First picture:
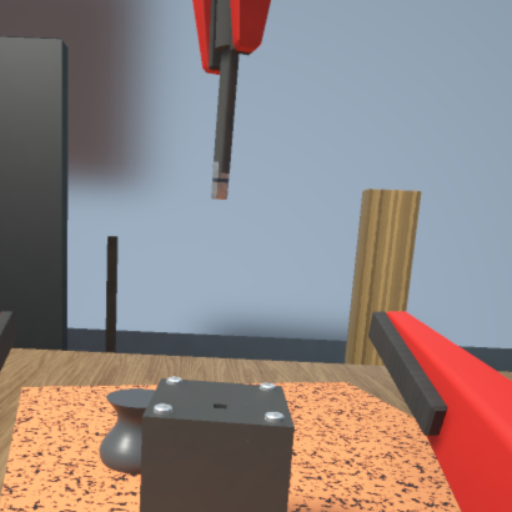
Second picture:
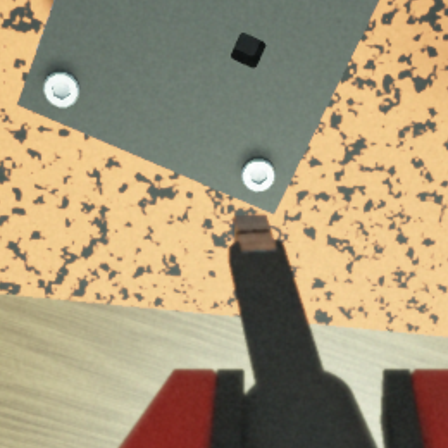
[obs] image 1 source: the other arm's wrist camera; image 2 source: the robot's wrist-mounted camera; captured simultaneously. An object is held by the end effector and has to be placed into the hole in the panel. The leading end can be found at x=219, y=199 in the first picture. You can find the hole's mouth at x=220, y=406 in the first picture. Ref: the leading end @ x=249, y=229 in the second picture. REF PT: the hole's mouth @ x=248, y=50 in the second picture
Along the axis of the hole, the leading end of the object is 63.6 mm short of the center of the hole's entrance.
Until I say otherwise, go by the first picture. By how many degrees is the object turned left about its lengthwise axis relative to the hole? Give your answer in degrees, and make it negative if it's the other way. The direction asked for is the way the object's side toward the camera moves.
-25
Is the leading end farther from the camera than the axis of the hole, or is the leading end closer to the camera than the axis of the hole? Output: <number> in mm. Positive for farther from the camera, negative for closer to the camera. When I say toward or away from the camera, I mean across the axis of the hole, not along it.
0.4
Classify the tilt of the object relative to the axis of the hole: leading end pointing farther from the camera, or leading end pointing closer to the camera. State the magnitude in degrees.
Farther, 4°
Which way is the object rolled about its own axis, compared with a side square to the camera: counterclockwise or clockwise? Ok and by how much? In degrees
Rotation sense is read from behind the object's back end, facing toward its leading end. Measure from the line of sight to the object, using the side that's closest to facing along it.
Unclear from this view: probably between 6° clockwise and 38° counterclockwise. I'd look again from closer, or from another side.
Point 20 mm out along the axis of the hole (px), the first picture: x=224, y=344
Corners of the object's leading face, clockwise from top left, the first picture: x=211, y=198, x=221, y=199, x=226, y=199, x=216, y=199
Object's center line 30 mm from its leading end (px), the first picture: x=227, y=89
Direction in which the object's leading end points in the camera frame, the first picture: [-0.06, 0.96, 0.27]
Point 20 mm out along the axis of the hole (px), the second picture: x=253, y=87
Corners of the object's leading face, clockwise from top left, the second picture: x=234, y=215, x=264, y=214, x=264, y=242, x=235, y=244
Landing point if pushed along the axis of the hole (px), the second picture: x=235, y=73
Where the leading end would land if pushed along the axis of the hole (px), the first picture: x=207, y=405
